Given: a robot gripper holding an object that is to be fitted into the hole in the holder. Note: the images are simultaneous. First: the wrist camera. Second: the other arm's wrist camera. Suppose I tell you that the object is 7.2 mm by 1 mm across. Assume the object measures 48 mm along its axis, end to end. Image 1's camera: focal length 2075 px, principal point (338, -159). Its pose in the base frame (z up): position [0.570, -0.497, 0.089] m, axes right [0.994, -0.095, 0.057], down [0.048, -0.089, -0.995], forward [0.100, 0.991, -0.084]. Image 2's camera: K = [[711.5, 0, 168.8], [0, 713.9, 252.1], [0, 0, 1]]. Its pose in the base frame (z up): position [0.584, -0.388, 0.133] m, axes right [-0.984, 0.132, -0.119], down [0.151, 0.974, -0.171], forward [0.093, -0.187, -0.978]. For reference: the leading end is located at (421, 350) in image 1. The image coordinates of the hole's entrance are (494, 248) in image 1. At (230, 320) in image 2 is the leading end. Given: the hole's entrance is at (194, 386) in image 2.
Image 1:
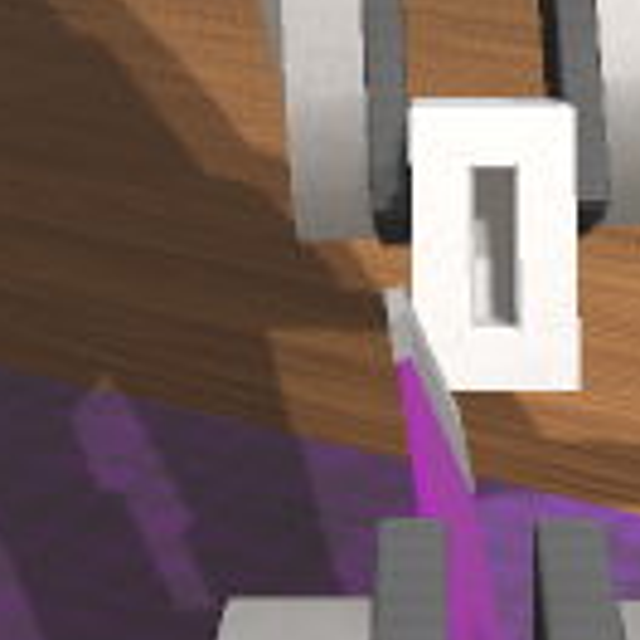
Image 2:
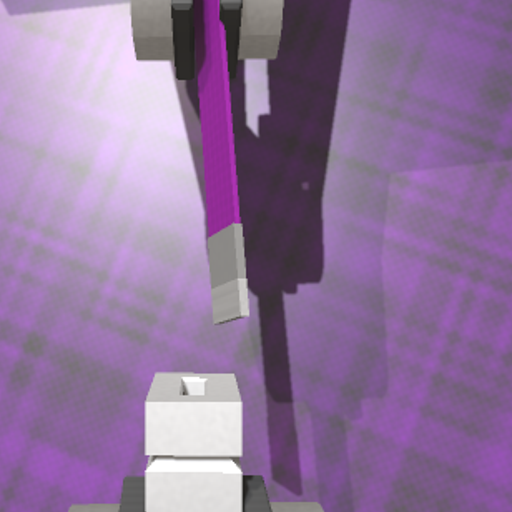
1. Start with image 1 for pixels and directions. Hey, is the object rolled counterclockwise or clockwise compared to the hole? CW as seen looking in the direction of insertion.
Counterclockwise

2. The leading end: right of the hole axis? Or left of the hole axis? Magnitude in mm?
Left, 4 mm

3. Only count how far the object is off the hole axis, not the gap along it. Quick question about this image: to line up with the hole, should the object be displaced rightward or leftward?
It should be displaced rightward.

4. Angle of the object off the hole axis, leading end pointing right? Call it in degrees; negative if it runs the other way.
-3.7

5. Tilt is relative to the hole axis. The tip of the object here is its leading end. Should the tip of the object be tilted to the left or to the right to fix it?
The tip should be tilted to the right.

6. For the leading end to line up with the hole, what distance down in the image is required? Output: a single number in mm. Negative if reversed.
-5

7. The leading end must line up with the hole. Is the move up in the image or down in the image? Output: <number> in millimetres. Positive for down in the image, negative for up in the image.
-5

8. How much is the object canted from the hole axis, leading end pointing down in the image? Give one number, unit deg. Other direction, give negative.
-12.1

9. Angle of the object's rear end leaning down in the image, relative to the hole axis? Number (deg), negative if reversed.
12.1

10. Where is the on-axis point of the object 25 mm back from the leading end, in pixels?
(460, 577)

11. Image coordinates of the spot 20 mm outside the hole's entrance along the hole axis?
(507, 291)

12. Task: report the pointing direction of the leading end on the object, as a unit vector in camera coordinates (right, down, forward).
[-0.02, -0.11, 0.99]

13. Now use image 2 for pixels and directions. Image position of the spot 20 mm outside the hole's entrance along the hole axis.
(193, 192)

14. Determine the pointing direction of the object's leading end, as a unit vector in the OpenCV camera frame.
[0.06, 0.98, -0.21]

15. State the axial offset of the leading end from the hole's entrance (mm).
6 mm

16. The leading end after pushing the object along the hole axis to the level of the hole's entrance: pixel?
(230, 378)

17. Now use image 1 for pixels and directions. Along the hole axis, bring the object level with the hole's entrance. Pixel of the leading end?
(422, 333)

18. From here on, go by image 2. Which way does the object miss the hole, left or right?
right

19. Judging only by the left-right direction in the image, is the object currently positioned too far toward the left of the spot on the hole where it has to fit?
No
